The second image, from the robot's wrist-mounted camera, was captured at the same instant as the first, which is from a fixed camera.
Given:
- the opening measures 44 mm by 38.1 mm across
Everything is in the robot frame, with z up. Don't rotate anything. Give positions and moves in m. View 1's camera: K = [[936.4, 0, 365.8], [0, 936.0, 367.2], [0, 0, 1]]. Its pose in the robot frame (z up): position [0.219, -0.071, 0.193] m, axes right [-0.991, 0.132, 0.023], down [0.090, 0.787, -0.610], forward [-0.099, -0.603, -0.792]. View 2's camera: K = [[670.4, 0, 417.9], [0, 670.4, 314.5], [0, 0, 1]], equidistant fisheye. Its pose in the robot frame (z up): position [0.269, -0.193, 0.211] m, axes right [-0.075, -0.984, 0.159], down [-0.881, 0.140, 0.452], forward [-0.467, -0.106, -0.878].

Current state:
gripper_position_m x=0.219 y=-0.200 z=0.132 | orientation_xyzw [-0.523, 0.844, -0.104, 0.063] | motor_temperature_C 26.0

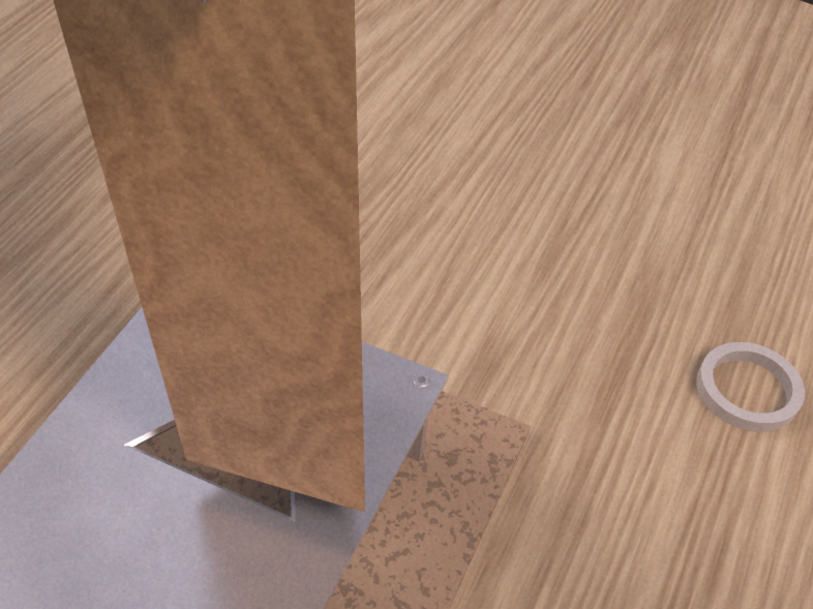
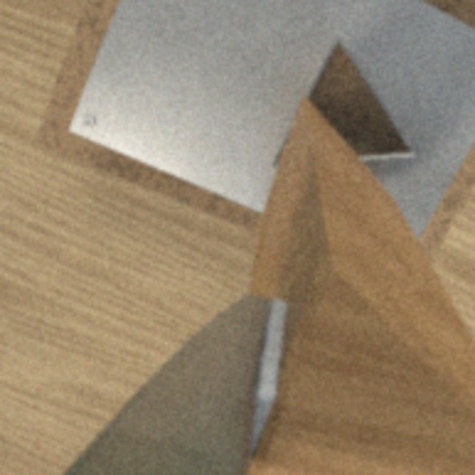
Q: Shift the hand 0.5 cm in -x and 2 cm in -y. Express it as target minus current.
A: x=-0.005 y=-0.020 z=0.000
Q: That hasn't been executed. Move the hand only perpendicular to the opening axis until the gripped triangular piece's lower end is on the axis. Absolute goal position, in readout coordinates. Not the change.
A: x=0.233 y=-0.210 z=0.132
